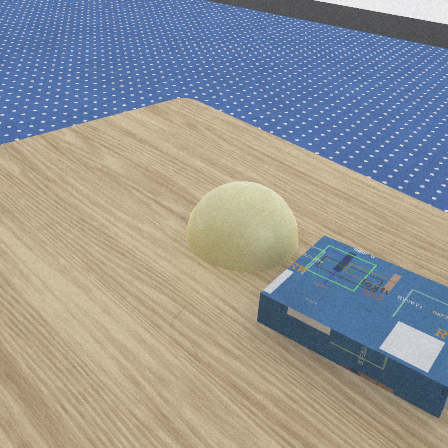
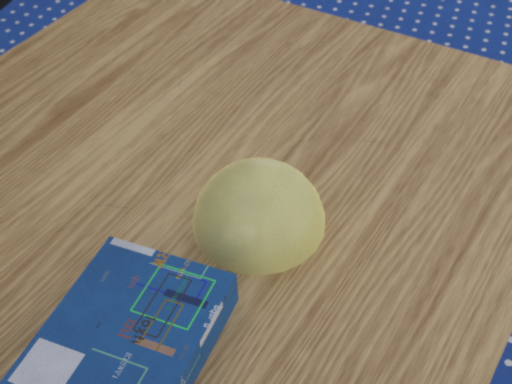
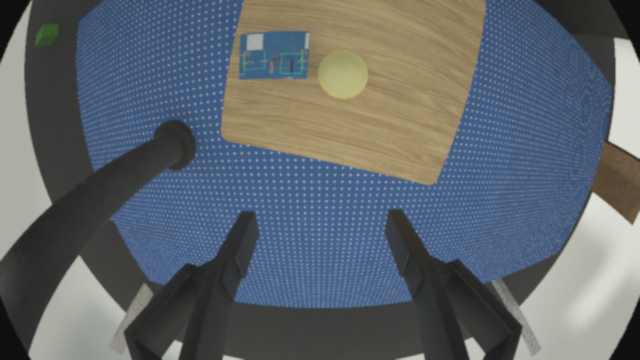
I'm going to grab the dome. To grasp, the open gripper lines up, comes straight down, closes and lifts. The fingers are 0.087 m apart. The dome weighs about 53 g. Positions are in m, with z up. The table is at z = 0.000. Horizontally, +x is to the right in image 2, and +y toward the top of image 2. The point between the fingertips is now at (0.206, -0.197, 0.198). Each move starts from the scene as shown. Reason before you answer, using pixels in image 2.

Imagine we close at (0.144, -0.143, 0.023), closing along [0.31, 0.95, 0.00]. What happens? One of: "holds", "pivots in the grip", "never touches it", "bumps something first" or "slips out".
Open fingertips: (277, 267) and (324, 148)
Their height above the table: 0.023 m
Way in: clear.
The fingers overlap it by 0.009 m from their tips.
They meet a corner or a slope.
That's too steep for friction to hold.
Answer: slips out

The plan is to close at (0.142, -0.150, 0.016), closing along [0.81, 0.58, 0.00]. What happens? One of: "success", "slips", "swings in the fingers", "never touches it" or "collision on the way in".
Open fingertips: (225, 263) and (364, 186)
Their height above the table: 0.016 m
Way in: a finger hits the deck of cards at (234, 274).
Answer: collision on the way in
